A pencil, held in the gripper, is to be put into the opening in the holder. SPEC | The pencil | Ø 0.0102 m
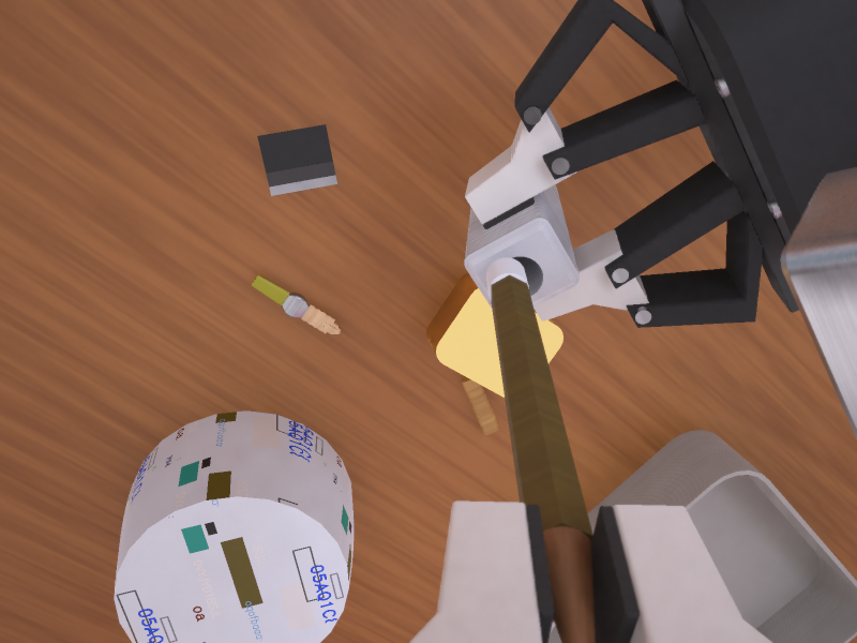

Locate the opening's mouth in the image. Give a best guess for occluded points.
[519, 278]
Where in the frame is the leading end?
[505, 274]
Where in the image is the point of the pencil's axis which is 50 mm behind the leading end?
[526, 379]
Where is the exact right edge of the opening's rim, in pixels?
[543, 276]
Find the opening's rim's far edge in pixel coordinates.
[520, 298]
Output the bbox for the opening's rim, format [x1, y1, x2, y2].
[496, 256, 543, 298]
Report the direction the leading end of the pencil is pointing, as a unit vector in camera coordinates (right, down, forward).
[0.02, -0.47, 0.88]
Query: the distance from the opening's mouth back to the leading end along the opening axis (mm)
2.8 mm
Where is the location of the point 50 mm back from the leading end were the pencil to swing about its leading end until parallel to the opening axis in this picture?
[507, 377]
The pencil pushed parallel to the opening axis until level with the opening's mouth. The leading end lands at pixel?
[505, 269]
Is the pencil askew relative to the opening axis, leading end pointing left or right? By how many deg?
Left, 4°
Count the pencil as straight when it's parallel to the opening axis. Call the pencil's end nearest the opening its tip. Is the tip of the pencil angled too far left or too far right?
Too far left
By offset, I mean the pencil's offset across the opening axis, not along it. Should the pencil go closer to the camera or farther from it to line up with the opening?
Farther
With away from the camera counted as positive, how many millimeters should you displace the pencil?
2.6 mm
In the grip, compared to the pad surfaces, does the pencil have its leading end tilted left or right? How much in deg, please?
0°
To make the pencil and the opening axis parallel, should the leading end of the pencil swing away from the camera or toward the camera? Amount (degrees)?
Away, 1°
